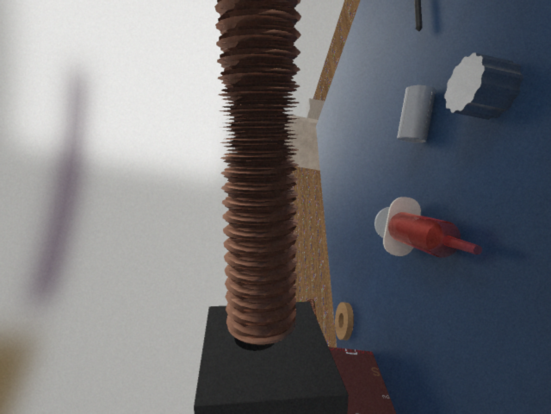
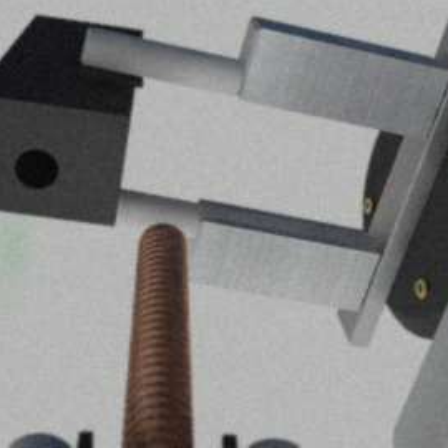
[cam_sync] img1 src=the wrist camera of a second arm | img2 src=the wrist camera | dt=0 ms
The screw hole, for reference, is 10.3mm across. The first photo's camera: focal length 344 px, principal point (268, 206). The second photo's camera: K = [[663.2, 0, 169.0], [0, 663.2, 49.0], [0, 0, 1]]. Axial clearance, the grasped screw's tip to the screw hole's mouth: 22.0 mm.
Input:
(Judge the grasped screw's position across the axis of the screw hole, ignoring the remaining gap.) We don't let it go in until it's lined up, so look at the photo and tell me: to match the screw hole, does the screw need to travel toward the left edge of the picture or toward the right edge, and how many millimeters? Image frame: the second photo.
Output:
Toward the left edge, 29.8 mm

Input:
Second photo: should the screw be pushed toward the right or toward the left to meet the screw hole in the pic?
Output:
toward the left

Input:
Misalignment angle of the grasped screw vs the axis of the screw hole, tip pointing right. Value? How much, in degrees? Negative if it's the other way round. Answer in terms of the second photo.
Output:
0
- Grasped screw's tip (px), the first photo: (261, 324)
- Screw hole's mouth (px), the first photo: (255, 337)
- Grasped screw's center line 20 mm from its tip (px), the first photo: (260, 185)
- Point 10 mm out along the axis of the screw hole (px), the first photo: (255, 299)
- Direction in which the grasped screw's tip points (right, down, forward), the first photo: [0.01, 0.97, 0.23]
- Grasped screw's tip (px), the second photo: (162, 243)
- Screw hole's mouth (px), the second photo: (36, 169)
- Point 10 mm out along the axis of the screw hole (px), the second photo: (27, 191)
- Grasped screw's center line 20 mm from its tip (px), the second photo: (161, 309)
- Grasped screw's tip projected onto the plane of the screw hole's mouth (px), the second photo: (164, 188)

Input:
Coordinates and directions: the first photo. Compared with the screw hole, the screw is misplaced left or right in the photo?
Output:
Right
